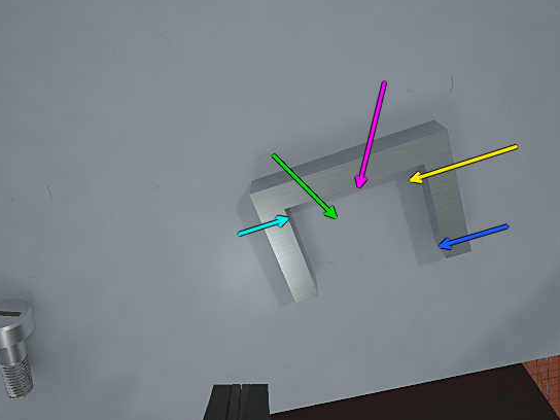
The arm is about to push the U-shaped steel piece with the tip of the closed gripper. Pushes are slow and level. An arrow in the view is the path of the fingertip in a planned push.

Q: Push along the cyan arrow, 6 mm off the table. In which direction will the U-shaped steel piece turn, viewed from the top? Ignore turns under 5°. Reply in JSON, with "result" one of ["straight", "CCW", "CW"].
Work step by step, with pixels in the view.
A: The push goes from (239, 233) to (286, 219).
In the view, it goes mostly right.
The center of mass is at (356, 200).
The push's line passes through the center of mass.
Pushing right, through the center of mass, slides it with almost no turn.
Answer: {"result": "straight"}
